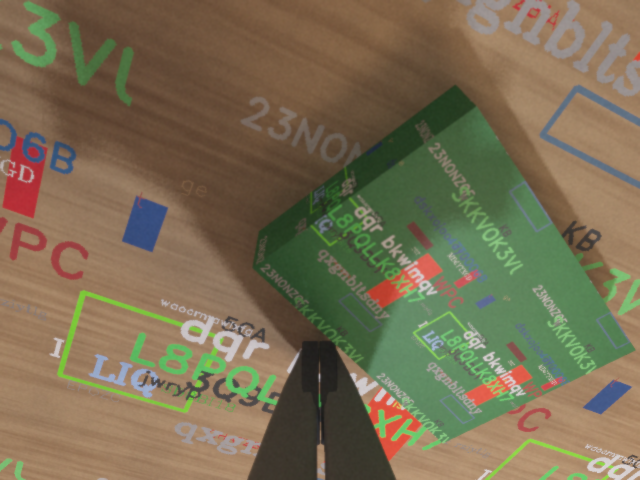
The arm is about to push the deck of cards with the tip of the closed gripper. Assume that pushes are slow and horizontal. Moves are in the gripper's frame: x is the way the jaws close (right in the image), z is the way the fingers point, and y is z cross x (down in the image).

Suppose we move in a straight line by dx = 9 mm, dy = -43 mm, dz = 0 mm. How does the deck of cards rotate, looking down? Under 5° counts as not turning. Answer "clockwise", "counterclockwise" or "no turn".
clockwise

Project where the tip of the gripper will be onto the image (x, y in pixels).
[349, 251]

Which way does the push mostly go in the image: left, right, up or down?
up

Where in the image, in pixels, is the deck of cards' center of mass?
[448, 291]

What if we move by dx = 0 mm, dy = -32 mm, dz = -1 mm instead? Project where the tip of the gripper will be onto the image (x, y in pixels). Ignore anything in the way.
[317, 283]

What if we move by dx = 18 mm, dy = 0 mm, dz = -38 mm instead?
[388, 463]

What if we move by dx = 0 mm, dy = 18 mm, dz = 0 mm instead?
[319, 398]
